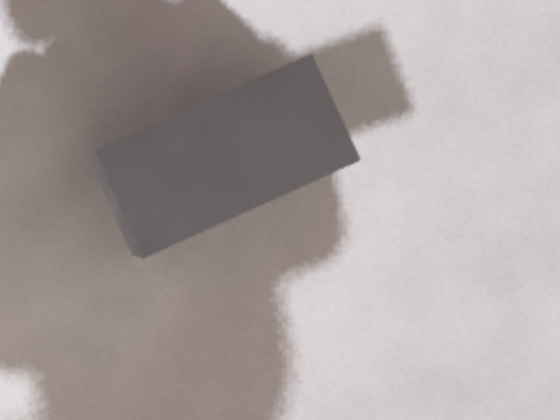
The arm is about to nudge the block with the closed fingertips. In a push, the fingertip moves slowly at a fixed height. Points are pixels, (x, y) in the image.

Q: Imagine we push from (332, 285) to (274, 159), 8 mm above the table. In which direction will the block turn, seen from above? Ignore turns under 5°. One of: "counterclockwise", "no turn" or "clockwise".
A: counterclockwise
